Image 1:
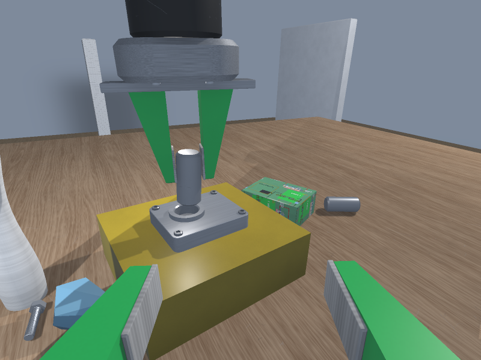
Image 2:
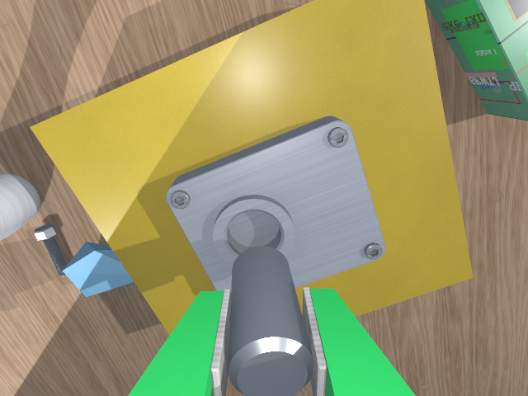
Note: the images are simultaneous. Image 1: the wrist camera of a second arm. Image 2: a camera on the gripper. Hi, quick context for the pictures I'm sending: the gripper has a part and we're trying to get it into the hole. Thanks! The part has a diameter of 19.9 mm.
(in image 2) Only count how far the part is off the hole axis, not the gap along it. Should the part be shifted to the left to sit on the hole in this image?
Yes
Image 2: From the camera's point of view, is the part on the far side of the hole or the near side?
The far side
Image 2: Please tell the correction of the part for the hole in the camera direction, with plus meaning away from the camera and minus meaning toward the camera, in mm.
-6.8 mm
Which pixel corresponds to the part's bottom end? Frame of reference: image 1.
(189, 201)
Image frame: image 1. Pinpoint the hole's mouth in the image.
(186, 209)
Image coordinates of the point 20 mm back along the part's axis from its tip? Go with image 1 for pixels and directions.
(188, 179)
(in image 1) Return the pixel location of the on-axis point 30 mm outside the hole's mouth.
(184, 177)
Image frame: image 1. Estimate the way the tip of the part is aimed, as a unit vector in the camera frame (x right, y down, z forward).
[-0.06, 0.92, 0.38]
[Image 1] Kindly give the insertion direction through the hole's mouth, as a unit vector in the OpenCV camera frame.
[-0.02, 0.92, 0.39]
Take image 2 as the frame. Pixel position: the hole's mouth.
(254, 236)
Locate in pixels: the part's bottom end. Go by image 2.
(260, 267)
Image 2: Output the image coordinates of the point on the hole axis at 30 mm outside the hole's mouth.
(254, 287)
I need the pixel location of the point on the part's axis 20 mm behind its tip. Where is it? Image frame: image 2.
(264, 306)
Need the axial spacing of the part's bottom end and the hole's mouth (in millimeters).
10.3
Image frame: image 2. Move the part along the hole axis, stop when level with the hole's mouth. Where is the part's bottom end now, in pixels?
(259, 252)
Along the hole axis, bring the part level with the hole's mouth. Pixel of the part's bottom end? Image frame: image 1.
(189, 212)
